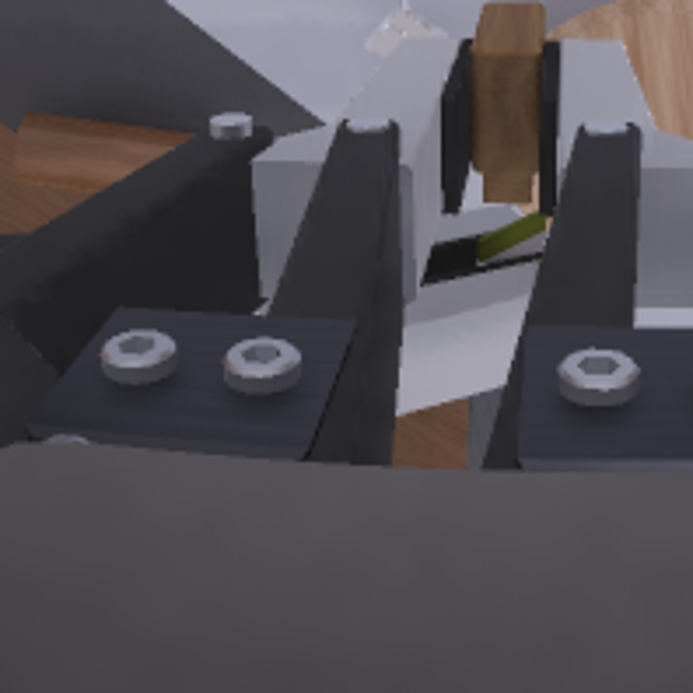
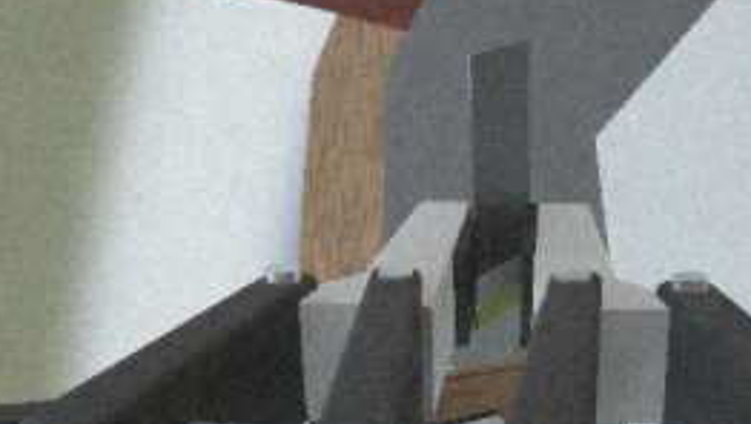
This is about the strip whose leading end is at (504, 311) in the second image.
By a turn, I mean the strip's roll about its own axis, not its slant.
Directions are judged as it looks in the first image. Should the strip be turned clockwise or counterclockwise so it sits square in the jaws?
Clockwise
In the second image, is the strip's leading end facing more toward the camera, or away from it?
Away
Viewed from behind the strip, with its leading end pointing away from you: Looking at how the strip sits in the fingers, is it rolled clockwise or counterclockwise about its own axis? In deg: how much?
30° clockwise
